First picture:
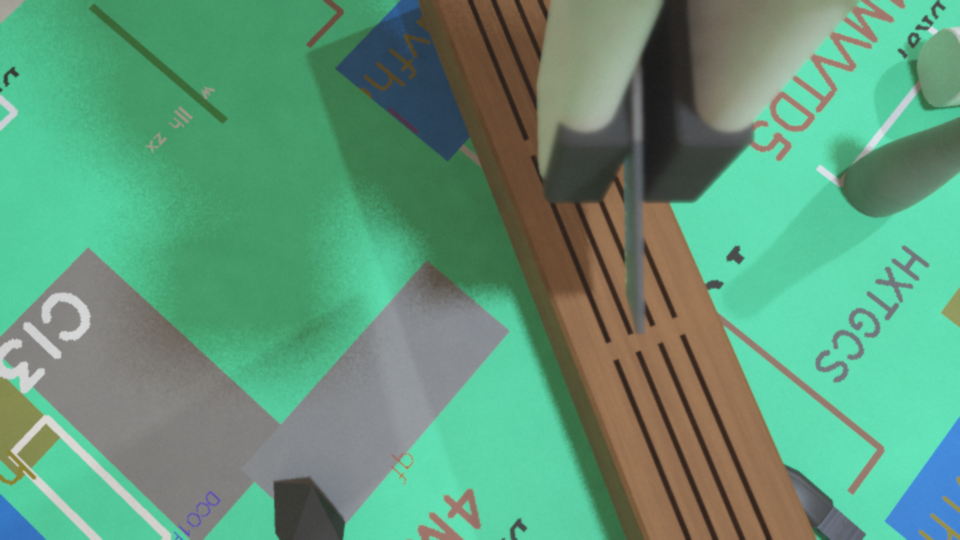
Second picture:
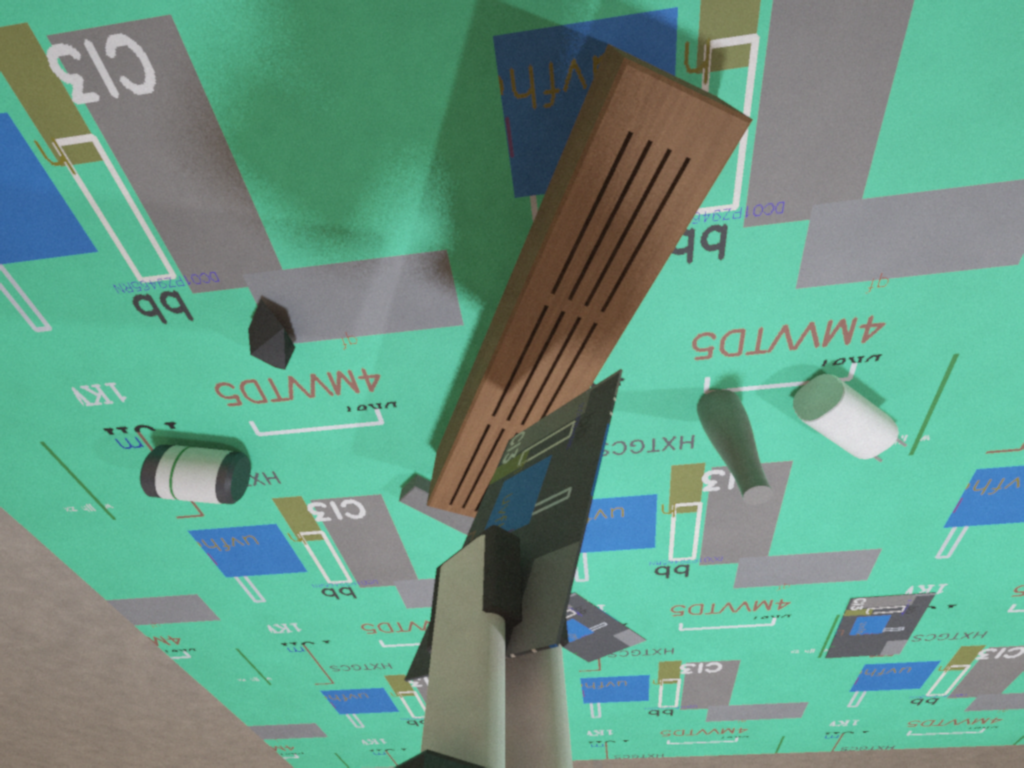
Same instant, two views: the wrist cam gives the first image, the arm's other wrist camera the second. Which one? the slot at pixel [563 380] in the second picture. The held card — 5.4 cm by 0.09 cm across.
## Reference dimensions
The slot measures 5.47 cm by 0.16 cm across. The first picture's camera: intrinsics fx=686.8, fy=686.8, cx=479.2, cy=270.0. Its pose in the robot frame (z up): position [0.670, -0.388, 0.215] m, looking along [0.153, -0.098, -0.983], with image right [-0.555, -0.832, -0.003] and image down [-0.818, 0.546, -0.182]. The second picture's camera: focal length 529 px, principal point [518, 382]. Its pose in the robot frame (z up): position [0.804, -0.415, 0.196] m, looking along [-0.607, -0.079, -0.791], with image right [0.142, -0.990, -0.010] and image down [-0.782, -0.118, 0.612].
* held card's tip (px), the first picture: [625, 178]
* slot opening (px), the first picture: [634, 222]
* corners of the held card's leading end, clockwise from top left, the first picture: [621, 68], [625, 68], [629, 288], [625, 288]
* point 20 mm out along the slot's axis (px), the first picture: [652, 202]
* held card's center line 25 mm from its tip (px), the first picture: [627, 164]
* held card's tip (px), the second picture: [560, 407]
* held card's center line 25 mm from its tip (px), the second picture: [541, 461]
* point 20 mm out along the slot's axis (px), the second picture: [567, 414]
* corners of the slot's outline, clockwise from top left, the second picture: [593, 323], [597, 325], [538, 428], [535, 427]
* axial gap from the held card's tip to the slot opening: 0.026 m
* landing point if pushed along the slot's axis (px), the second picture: [556, 362]
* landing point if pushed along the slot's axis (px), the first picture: [606, 208]
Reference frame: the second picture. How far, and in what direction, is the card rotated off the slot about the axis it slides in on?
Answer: 20 degrees clockwise
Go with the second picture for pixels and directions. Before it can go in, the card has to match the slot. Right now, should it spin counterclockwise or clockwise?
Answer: counterclockwise
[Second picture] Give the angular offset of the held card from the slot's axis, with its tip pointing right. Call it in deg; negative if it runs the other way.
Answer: +16
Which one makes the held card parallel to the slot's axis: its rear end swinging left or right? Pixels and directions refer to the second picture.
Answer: right
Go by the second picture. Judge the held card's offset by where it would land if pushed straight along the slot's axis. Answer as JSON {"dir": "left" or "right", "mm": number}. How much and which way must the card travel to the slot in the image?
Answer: {"dir": "right", "mm": 2}
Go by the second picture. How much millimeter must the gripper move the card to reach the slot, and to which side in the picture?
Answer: 2 mm to the right
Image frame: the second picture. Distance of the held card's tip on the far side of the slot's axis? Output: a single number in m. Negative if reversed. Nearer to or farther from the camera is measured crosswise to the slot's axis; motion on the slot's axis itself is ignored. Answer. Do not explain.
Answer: -0.008
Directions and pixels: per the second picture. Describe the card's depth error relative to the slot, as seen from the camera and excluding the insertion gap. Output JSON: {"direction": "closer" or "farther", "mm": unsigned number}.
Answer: {"direction": "closer", "mm": 8}
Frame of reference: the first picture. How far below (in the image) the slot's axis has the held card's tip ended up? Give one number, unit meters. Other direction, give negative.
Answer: -0.004
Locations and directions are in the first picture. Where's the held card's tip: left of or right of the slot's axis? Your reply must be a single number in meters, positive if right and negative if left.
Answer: -0.008
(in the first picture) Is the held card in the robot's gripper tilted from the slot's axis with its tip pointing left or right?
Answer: right
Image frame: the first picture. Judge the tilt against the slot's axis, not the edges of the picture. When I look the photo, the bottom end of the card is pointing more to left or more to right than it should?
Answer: right
